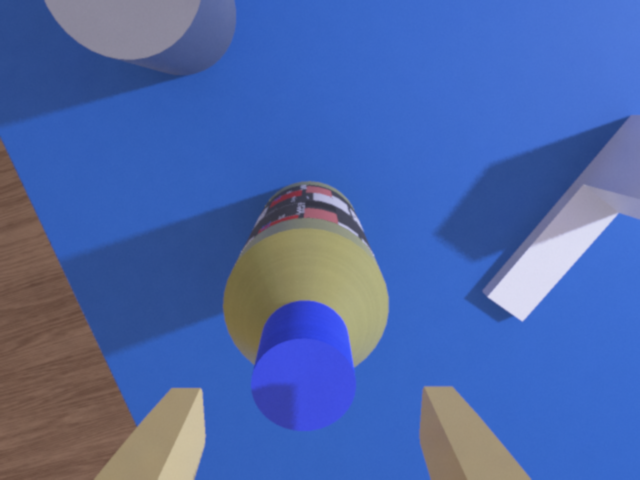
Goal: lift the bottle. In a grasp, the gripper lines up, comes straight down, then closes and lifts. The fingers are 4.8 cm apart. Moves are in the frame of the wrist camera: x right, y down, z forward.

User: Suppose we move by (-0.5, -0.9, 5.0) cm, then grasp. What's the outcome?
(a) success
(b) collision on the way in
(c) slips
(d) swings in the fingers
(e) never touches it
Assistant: a

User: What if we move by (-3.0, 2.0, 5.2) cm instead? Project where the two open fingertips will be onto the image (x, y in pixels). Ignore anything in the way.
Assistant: (152, 415) and (296, 414)

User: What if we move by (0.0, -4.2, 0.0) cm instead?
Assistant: (203, 223) and (420, 223)
